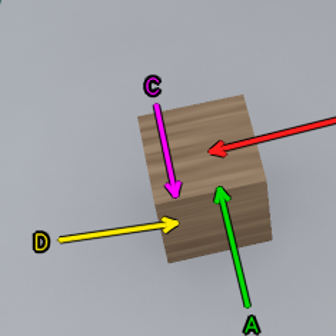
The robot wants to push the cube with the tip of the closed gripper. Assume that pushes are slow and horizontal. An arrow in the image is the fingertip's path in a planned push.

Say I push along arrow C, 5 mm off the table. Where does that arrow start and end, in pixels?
From (156, 105) to (175, 195)

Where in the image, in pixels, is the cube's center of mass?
(205, 179)

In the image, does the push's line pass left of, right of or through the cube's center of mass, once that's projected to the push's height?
Left of it

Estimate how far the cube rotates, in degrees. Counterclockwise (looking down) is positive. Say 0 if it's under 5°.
39
